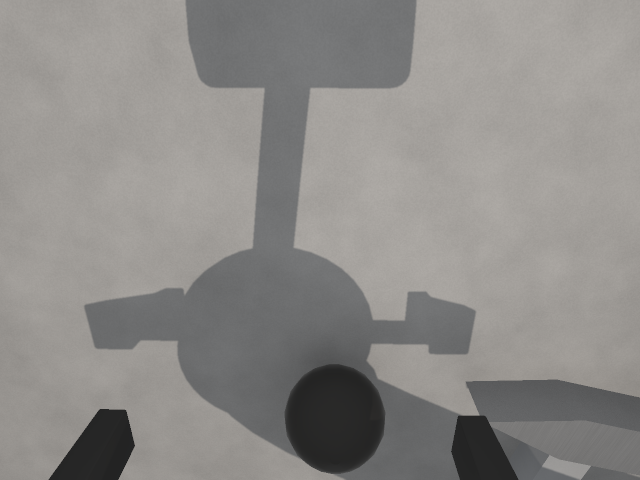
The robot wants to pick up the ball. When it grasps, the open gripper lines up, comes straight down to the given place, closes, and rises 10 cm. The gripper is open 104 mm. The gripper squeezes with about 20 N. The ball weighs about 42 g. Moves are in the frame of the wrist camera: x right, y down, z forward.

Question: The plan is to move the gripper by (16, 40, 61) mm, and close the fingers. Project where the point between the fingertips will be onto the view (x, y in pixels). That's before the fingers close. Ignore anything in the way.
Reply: (335, 458)

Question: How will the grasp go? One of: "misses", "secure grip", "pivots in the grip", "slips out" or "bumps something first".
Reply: slips out
